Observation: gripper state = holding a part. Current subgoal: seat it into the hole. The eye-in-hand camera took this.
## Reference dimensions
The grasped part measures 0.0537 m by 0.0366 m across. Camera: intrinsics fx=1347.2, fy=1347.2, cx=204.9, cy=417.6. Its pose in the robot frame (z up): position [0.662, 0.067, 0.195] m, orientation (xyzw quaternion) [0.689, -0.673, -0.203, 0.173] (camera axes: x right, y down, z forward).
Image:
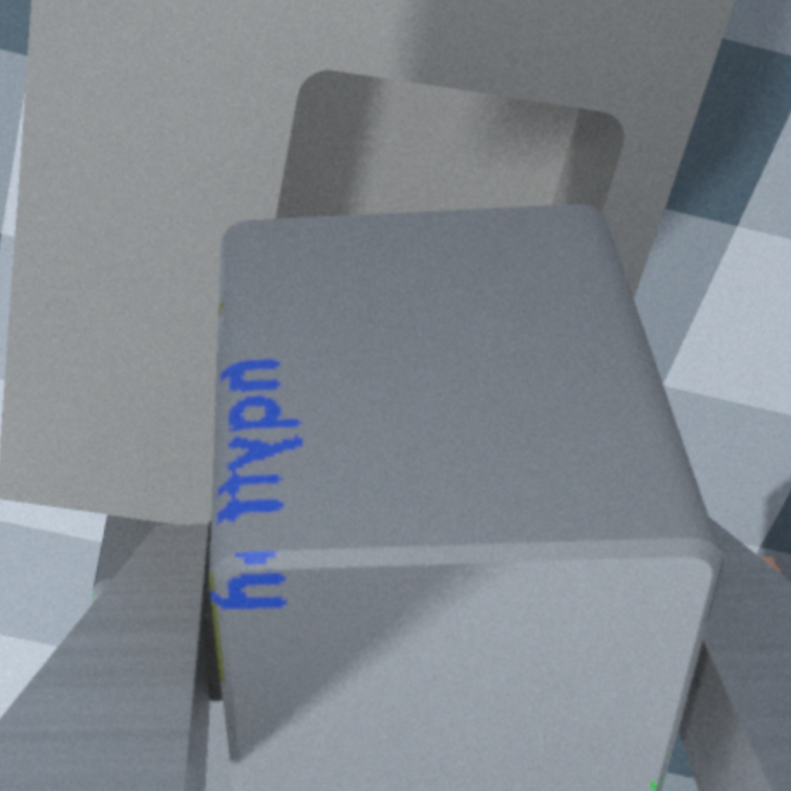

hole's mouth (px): (414, 308)
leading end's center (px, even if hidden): (405, 417)
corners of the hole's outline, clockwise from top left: (302, 65), (632, 116), (508, 511), (230, 471)
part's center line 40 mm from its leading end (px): (444, 730)
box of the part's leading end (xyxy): [228, 205, 598, 580]
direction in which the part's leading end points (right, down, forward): [0.03, -0.67, 0.74]
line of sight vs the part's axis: 43°
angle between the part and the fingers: 12°
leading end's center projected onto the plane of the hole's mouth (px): (390, 320)
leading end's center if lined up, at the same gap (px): (433, 404)
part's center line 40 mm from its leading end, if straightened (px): (444, 666)
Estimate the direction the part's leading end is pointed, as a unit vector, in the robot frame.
[0.20, 0.02, -0.98]
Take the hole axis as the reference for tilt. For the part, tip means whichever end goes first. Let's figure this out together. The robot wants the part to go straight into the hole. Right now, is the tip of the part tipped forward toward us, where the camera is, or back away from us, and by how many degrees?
Forward toward us, 11 degrees.
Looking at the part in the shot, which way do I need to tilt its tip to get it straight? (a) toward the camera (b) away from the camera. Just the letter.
b
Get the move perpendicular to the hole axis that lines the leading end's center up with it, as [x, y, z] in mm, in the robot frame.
[1.8, -2.8, 0.0]
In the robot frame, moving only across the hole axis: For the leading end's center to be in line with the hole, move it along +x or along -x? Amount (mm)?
+x, 2 mm
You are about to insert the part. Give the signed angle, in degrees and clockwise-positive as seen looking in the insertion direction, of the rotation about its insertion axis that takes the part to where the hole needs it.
+12°
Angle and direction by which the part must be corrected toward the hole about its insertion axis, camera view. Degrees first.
12° clockwise
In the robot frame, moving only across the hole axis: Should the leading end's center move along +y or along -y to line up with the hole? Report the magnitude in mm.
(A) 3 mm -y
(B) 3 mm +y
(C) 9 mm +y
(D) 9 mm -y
A
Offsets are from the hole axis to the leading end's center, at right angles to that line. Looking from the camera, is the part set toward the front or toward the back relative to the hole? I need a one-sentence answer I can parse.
It is set toward the back.
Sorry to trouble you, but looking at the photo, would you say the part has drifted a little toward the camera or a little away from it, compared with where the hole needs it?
away
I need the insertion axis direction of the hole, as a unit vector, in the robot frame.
[0.00, 0.00, -1.00]
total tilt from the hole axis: 11°
